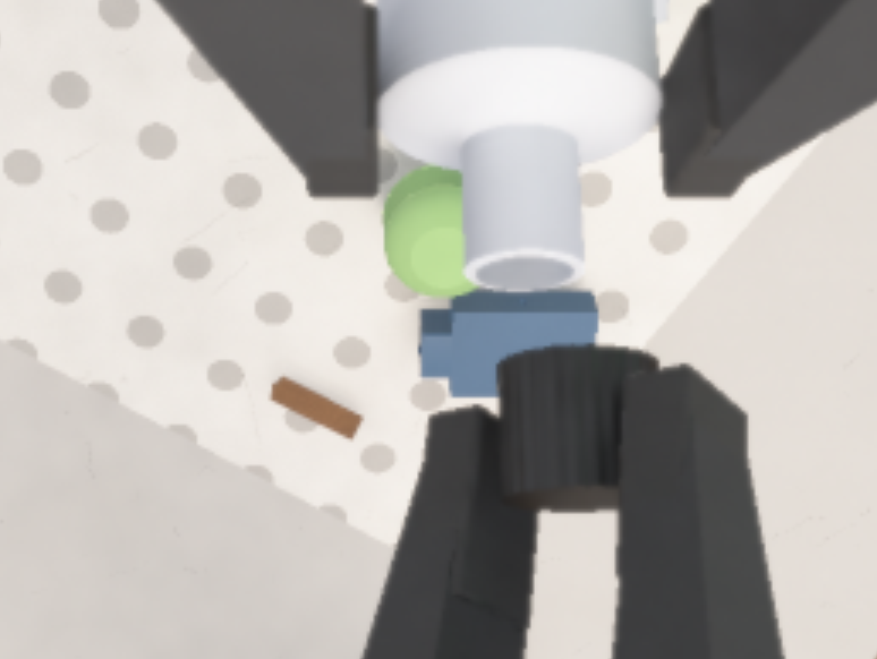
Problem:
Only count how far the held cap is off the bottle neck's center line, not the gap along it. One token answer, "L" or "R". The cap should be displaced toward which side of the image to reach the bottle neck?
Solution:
L
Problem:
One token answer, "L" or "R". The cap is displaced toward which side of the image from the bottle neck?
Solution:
R
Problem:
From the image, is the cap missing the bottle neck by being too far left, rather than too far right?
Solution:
No
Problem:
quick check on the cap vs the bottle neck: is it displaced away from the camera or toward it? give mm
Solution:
away from the camera, 12.8 mm
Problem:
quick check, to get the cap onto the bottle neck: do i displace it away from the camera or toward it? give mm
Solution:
toward the camera, 12.8 mm
